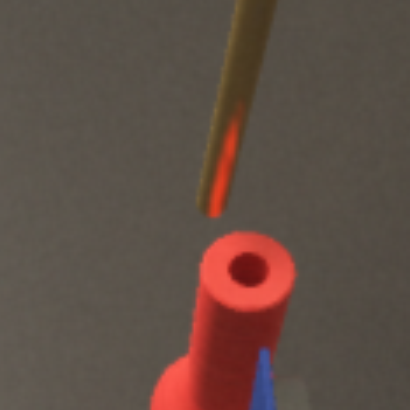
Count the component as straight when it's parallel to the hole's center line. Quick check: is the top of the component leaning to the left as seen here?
No.

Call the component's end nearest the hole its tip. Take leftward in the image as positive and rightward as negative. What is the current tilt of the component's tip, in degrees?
3°

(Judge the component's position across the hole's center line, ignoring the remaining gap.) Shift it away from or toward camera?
Toward

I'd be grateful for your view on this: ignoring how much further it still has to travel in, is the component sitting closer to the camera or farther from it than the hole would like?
farther

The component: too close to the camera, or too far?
Too far

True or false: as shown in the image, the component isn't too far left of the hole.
False

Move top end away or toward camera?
away

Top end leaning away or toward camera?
toward

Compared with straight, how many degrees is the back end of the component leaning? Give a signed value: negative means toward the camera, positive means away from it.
-4°
